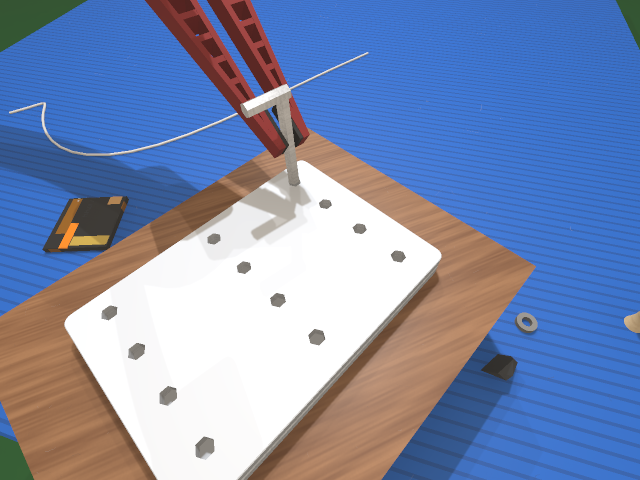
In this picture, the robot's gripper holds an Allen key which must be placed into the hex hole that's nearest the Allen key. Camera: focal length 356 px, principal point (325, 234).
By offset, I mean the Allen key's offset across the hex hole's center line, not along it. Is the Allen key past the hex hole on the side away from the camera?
No

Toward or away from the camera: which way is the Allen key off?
Toward the camera

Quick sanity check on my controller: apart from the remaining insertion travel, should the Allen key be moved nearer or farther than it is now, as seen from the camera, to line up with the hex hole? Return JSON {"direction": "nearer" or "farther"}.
{"direction": "farther"}
